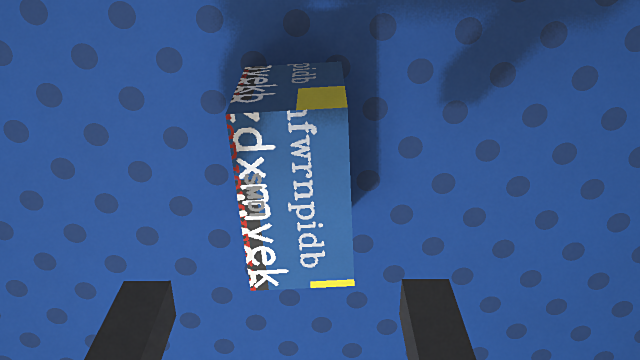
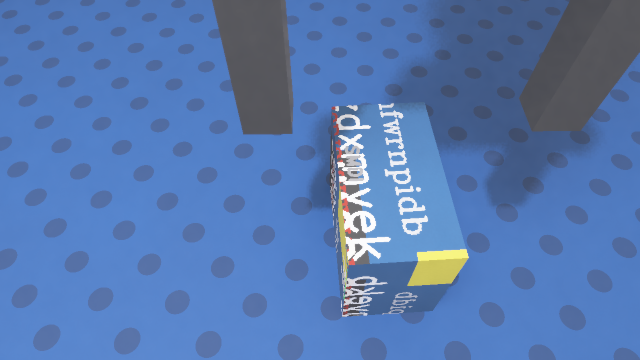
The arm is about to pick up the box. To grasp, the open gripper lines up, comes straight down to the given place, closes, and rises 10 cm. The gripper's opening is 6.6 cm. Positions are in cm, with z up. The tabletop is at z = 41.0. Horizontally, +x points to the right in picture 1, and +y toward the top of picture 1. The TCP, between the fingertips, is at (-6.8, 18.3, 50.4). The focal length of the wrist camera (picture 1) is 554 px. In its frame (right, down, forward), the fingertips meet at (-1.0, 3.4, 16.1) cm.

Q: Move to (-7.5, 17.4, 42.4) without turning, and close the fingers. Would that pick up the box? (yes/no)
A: yes
